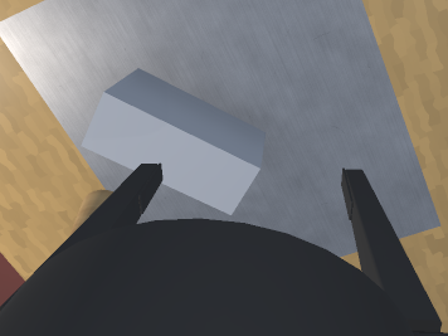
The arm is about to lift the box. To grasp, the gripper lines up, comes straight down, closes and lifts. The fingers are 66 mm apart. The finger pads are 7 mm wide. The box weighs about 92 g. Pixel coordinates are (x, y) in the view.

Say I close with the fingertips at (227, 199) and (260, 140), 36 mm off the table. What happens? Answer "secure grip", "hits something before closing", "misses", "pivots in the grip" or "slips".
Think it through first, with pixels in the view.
Way in: clear.
The fingers overlap it by 22 mm from their tips.
Width at the pads: 50 mm
Once gripped, the pads press on it head-on.
Weight: about 92 g
Center of mass: (182, 138), 58 mm horizontally from the middle of where it's gripped
The pads can hold that.
Answer: secure grip
